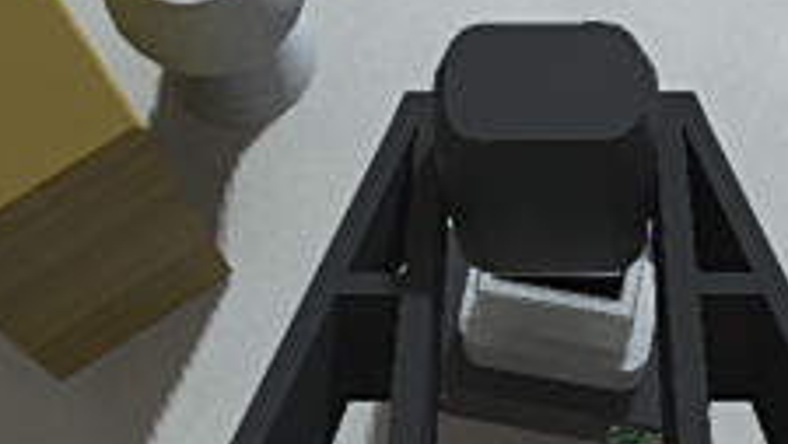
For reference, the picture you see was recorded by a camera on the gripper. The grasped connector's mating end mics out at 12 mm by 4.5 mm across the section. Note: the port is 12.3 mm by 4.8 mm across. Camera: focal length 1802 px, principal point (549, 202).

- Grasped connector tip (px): (555, 253)
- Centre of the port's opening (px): (561, 266)
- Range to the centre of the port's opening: 17.2 cm
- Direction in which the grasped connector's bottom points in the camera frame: [0.02, 0.30, 0.95]
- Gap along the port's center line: 7 mm
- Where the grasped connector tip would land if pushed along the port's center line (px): (555, 275)
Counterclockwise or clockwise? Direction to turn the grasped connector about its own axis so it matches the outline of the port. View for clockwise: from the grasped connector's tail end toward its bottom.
Clockwise
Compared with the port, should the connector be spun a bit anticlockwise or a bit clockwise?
clockwise
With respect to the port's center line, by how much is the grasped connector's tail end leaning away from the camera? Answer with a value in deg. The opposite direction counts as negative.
-1
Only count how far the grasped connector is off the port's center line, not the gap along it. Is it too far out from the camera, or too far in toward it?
Too far in toward the camera, 1 mm.
